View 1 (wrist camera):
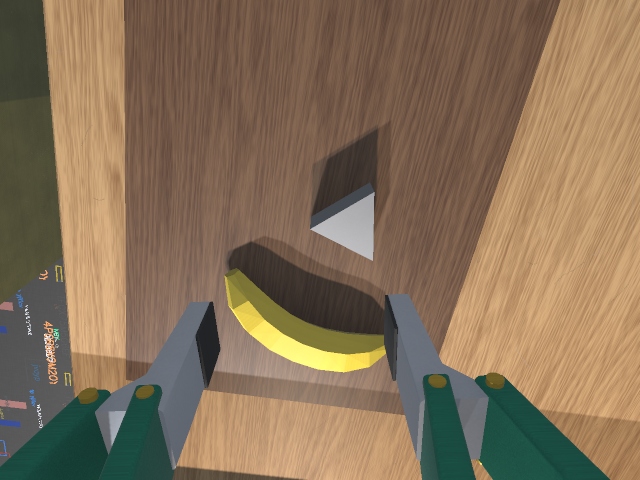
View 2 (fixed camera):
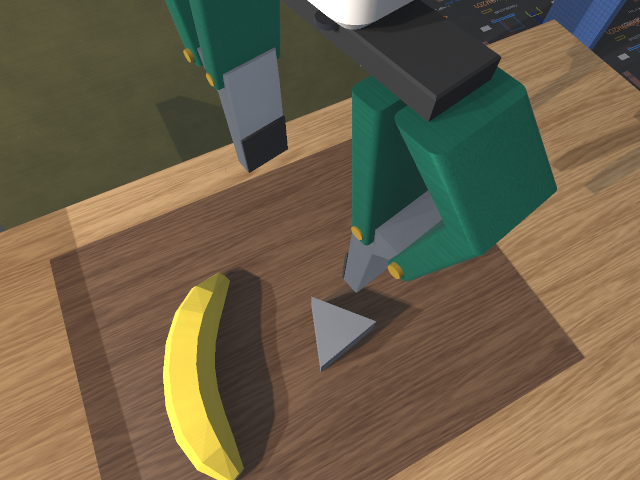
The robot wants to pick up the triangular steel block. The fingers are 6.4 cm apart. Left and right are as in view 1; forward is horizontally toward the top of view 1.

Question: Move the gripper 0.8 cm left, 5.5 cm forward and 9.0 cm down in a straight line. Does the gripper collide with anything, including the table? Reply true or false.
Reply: false
